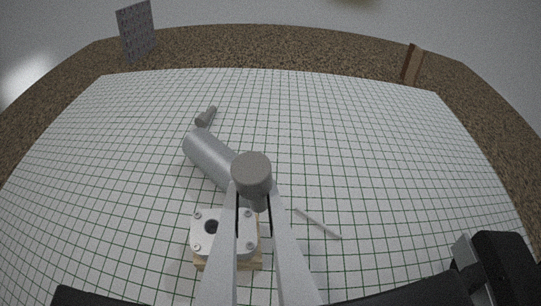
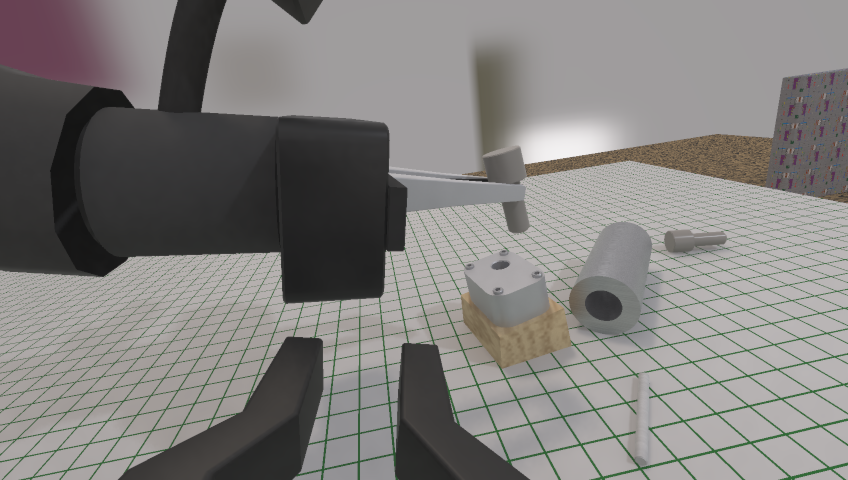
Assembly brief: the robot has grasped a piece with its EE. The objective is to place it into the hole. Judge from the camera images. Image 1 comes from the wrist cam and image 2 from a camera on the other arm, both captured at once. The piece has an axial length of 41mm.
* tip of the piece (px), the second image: (519, 230)
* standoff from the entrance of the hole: 33.8 mm
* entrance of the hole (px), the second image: (500, 264)
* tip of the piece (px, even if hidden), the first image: (259, 205)
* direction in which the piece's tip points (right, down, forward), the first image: [0.05, 0.60, 0.79]
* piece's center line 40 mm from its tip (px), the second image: (501, 153)
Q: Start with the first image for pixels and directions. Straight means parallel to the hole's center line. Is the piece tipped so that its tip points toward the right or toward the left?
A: Its tip points toward the right.
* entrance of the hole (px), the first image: (211, 226)
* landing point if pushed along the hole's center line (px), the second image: (530, 286)
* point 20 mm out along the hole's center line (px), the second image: (493, 235)
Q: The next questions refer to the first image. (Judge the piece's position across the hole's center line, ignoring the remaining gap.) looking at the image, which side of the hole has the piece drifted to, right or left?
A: right
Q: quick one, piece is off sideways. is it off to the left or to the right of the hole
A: to the right
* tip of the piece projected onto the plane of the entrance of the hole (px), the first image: (258, 224)
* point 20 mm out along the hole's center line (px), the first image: (206, 216)
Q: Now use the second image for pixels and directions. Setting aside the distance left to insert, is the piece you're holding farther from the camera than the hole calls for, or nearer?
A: Nearer
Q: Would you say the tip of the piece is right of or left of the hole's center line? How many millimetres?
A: right, 14.2 mm
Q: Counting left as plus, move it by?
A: 14.2 mm
